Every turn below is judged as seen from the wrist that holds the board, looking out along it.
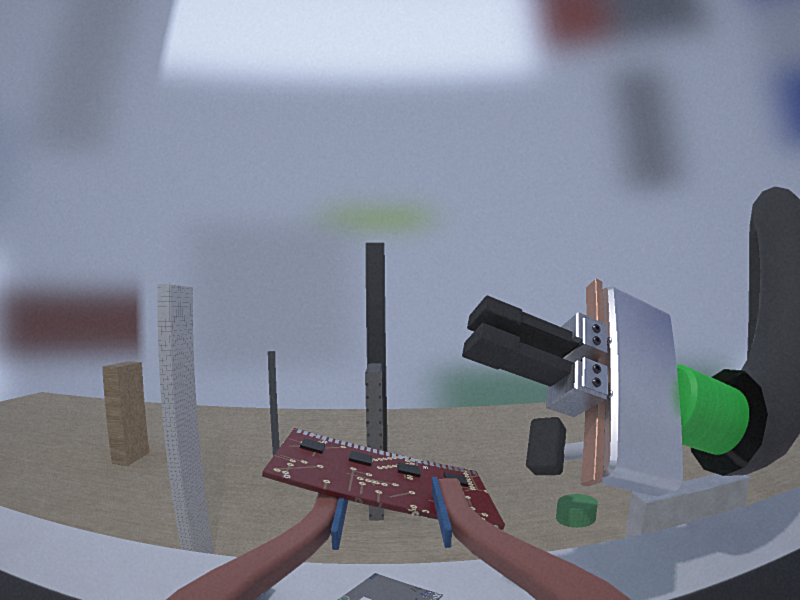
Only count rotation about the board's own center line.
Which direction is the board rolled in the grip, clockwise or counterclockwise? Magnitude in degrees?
clockwise, 15°

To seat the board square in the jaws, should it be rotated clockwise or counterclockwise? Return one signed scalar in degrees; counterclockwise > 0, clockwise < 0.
15

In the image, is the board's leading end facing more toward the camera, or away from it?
away
